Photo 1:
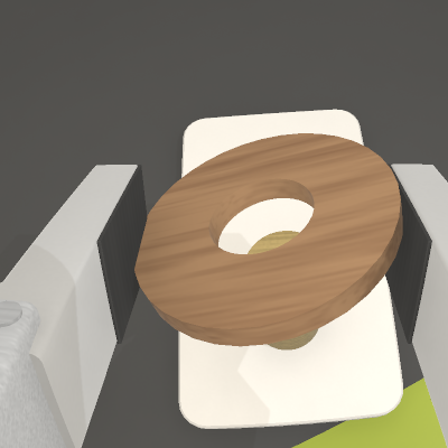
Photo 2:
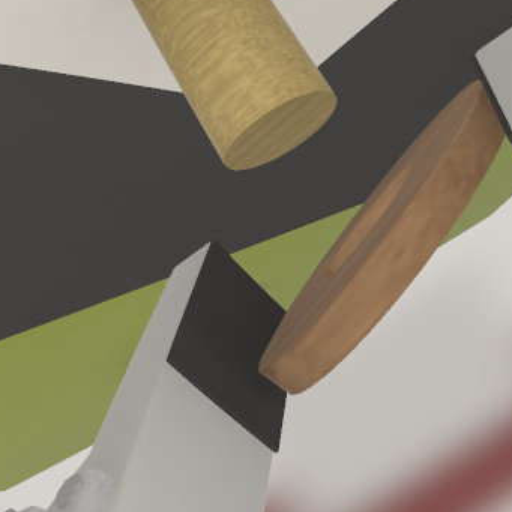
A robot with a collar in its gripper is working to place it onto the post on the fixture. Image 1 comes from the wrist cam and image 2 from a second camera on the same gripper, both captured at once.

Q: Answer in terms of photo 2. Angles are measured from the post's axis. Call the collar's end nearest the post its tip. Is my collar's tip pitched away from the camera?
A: No.
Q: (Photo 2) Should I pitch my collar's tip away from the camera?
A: Yes.
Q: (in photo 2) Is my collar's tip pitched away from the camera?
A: No.
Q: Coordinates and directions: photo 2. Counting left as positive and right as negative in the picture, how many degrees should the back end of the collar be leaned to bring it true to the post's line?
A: 20°
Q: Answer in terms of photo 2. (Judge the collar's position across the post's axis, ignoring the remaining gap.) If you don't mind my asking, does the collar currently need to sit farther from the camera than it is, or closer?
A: farther
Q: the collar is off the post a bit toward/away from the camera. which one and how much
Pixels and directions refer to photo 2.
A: toward, 1.2 mm
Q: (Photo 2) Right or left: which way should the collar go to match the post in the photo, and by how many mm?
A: Left, 3.4 mm
